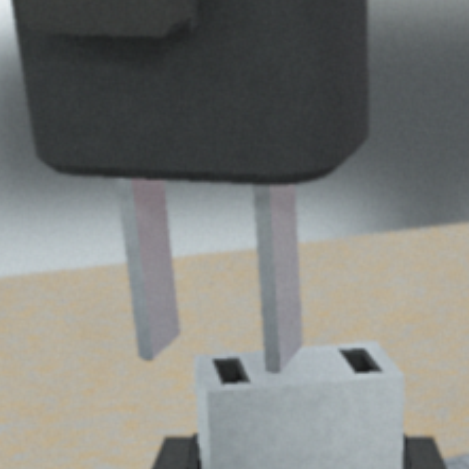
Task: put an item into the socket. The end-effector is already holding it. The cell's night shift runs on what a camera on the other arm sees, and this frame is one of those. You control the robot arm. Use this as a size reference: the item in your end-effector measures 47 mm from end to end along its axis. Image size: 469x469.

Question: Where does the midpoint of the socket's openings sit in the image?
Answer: [296, 365]
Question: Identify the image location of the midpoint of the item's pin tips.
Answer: [221, 354]
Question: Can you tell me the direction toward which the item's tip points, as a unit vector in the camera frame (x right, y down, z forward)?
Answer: [0.05, 0.85, 0.53]
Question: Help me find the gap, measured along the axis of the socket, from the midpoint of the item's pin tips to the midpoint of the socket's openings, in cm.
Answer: 0.2
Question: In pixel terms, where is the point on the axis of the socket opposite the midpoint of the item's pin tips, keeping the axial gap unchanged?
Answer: [295, 348]
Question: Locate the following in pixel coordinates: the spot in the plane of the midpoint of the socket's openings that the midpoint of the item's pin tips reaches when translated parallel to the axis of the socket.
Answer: [222, 371]
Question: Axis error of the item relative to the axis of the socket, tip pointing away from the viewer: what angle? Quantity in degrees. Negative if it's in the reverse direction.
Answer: 5
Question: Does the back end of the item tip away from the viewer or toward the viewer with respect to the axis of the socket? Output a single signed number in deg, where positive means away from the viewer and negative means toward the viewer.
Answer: -5
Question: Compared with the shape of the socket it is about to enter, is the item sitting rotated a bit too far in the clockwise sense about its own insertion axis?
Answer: Yes
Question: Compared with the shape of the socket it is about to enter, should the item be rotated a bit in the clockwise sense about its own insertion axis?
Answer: No
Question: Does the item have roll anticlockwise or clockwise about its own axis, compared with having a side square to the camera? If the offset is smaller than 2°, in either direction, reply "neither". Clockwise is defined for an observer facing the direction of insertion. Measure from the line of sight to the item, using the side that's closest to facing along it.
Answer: clockwise
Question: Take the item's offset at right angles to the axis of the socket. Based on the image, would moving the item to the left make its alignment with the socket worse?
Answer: Yes
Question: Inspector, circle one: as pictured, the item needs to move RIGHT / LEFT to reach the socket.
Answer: Right
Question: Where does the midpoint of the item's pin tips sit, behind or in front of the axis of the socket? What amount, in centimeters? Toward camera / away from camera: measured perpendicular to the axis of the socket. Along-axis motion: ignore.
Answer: 0.1 cm in front
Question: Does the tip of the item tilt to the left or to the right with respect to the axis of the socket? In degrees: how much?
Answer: 2° right
